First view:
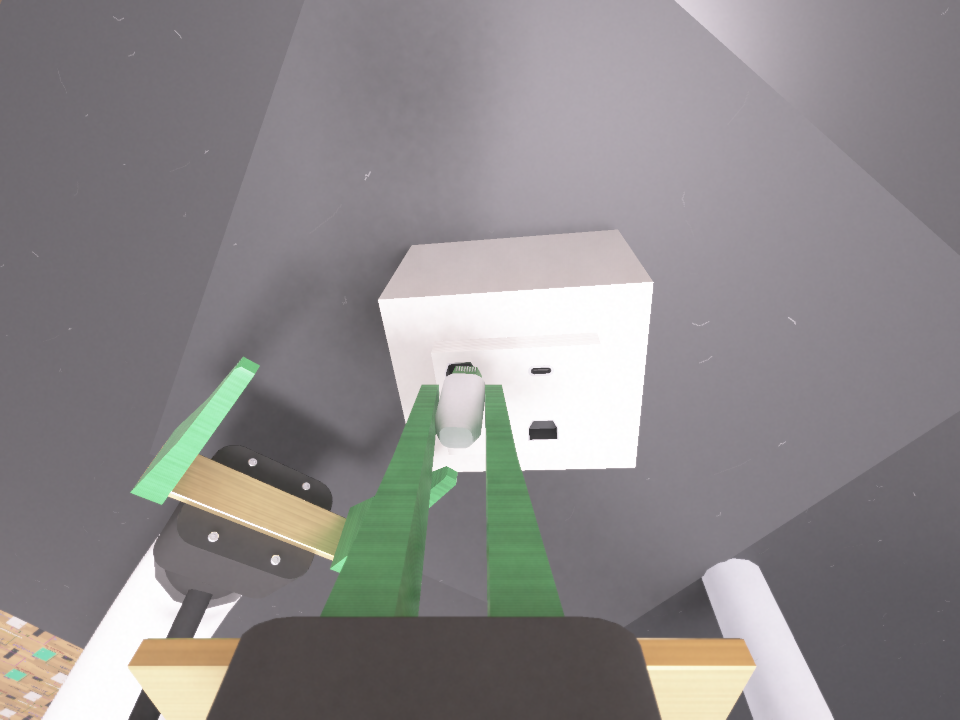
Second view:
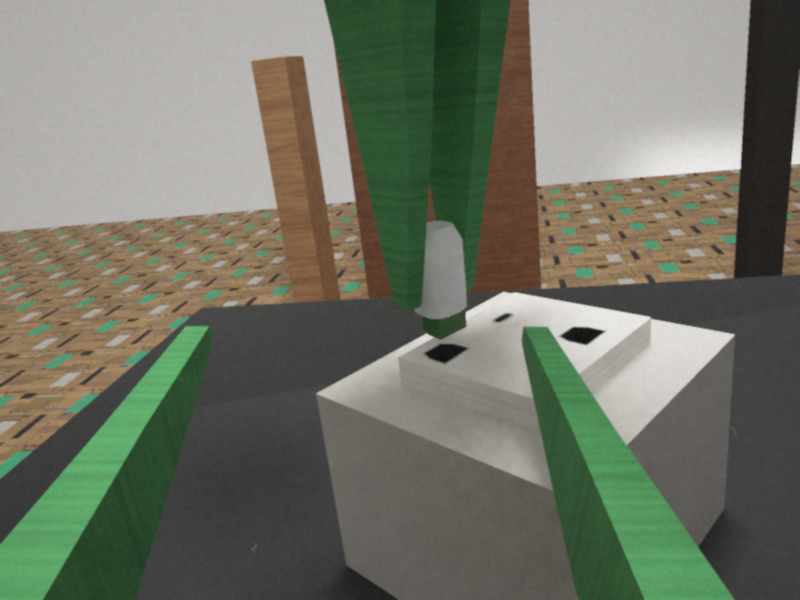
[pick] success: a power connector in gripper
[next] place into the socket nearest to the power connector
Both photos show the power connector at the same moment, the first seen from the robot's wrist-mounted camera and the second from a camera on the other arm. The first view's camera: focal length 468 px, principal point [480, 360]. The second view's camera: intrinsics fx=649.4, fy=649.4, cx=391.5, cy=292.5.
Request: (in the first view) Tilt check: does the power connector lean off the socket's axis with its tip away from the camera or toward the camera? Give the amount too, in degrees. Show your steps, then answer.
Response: Tip at [466, 376]
30 mm back along its center line: [458, 422]
If it were straight, that would be at [459, 420]
The difference has a component of 2.4 px away from the camera
At about 2.07 px/mm, that's 2.4 / 2.07 = 1.2 mm
Its back end leans asin(1.2 / 30) = 2° that way, so its tip points toward the camera
Answer: 2 deg toward
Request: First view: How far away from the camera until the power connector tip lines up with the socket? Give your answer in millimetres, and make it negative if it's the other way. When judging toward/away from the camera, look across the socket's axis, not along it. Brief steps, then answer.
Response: The first view: tip at [466, 376], socket at [460, 374]
The second view: tip at [442, 329], socket at [444, 351]
Let g be the gap along the axis, d the offset away from the first view's camera, and s the offset to the right in the first view
s ≈ 2.7 mm
In the first view it looks 0.5 mm out along the axis: 0.55 g + 0.83 d - 0.01 s = 0.5
In the second view it looks 8.0 mm out along the axis: 0.91 g - 0.35 d + 0.23 s = 8.0
Solving: g = 6.7 mm, d = -3.8 mm
Answer: 3.8
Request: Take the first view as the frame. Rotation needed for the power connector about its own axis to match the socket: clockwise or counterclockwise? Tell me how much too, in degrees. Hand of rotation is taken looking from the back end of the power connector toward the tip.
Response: 6 deg counterclockwise
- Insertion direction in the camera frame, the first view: [0.06, -0.52, 0.85]
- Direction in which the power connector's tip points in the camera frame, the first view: [0.08, -0.55, 0.83]
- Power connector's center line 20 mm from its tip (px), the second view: [438, 277]
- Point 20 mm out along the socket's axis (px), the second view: [439, 299]
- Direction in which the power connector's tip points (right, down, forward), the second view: [0.10, 0.92, 0.37]
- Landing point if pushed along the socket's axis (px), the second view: [444, 346]
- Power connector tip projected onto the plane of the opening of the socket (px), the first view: [468, 368]
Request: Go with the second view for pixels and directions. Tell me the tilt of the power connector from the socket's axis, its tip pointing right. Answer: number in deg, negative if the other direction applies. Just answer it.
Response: -1
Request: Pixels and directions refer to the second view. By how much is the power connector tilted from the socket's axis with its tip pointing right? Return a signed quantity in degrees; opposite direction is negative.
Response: -1
